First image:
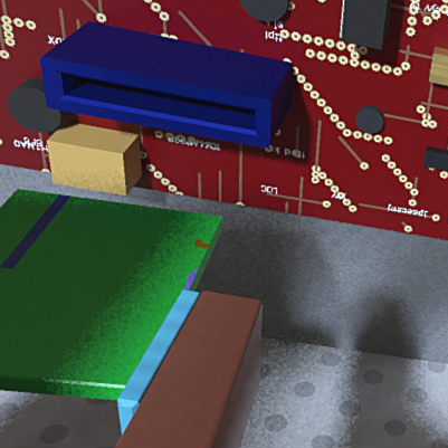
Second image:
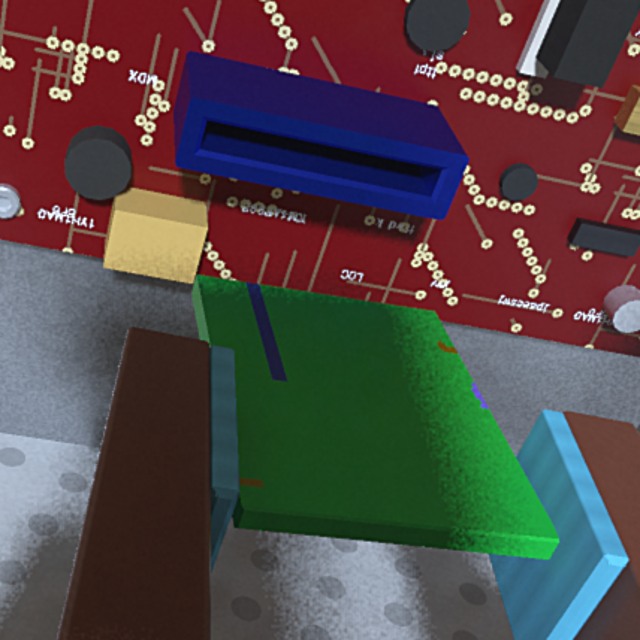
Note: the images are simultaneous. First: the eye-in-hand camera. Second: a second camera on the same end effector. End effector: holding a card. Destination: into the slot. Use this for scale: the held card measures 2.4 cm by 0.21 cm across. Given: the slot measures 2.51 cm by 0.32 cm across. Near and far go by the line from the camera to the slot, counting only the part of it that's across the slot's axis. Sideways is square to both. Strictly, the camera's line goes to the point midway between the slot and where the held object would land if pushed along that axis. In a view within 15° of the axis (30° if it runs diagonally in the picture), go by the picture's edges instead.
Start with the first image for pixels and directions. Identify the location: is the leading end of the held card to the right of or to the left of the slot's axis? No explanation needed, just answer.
Right

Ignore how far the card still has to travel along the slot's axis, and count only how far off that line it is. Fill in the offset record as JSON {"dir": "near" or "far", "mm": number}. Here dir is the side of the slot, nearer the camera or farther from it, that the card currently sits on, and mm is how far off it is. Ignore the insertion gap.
{"dir": "far", "mm": 7.2}

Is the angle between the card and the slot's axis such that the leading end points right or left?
Left

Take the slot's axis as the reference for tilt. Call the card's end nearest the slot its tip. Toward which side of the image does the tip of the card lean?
Left

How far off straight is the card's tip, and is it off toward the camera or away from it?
3°, away from the camera

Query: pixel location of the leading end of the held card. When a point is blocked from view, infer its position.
(123, 209)

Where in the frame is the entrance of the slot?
(159, 104)

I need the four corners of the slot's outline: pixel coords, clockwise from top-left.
(59, 74), (254, 111), (254, 132), (62, 96)

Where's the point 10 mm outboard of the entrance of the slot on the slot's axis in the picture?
(130, 137)

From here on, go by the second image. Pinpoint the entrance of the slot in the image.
(323, 161)

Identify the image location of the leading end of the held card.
(315, 301)

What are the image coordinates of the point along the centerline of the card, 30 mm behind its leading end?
(395, 516)

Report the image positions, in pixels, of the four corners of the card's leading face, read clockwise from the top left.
(196, 273), (434, 310), (427, 328), (191, 292)

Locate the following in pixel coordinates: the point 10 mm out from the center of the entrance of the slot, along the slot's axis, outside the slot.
(337, 206)

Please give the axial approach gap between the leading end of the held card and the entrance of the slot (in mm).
13.7 mm

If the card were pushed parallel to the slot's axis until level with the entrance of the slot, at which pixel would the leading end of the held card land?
(299, 233)

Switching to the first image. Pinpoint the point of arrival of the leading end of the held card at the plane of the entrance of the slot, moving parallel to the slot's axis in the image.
(162, 158)

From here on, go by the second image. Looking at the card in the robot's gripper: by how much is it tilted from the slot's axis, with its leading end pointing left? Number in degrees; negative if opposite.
4

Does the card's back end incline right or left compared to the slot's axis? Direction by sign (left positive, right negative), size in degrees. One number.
-4

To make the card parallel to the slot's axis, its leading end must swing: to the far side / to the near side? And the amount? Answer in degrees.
0 deg
